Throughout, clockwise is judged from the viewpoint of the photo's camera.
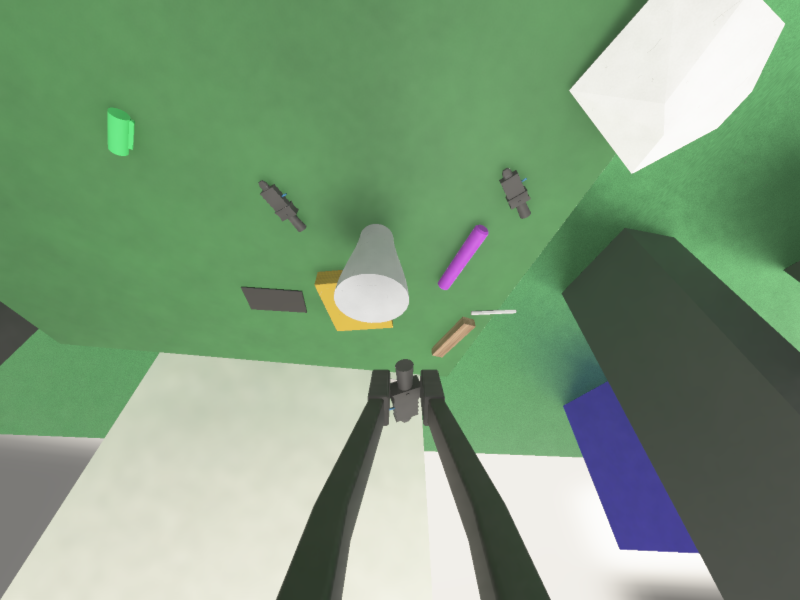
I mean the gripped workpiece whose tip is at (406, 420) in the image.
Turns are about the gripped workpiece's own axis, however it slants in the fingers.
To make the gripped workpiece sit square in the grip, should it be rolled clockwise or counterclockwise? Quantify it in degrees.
Clockwise, 20°
